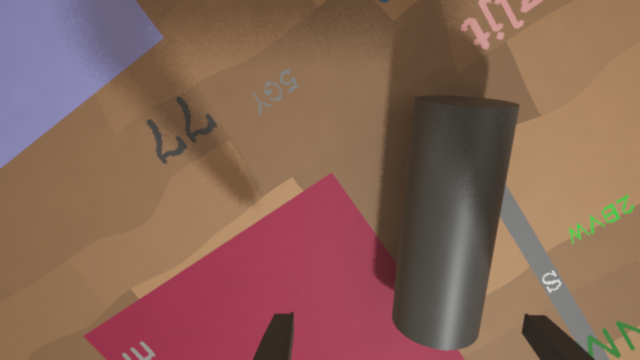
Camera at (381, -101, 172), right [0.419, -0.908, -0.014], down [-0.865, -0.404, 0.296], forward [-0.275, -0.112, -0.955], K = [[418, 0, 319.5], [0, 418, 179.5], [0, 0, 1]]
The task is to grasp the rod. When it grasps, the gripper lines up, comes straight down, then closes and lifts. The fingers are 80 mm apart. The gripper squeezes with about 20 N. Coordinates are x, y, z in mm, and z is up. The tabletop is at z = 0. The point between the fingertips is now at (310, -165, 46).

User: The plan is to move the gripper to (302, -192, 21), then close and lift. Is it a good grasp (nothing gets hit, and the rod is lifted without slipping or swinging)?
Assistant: Yes.

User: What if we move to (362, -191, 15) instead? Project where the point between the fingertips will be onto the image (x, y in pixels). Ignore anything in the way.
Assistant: (512, 195)
